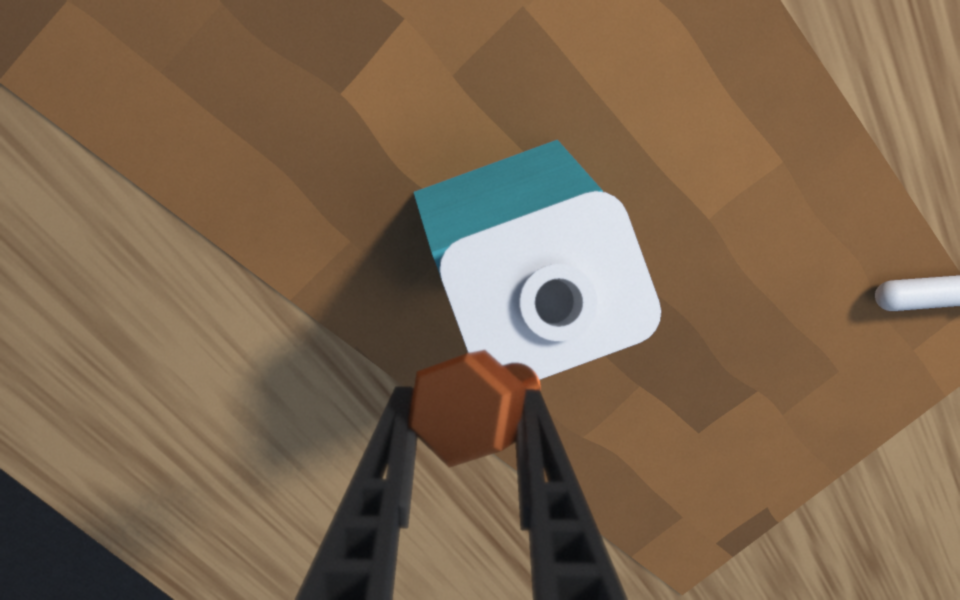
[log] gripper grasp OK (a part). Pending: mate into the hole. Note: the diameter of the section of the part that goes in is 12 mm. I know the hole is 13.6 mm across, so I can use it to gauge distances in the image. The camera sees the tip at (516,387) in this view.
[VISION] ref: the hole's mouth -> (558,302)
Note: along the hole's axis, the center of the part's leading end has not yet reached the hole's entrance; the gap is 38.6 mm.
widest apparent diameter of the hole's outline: 49 px
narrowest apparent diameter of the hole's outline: 48 px
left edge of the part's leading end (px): (493,386)
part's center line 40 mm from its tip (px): (456,411)
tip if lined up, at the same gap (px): (577,305)
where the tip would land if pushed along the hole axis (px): (508,369)
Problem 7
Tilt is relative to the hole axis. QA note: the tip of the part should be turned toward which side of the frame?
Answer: Left
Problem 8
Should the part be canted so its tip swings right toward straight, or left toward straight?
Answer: Left
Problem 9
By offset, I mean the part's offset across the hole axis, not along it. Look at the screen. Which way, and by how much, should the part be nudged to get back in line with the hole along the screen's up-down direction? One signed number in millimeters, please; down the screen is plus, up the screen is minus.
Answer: -19 mm
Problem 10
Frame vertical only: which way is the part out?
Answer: Toward the bottom
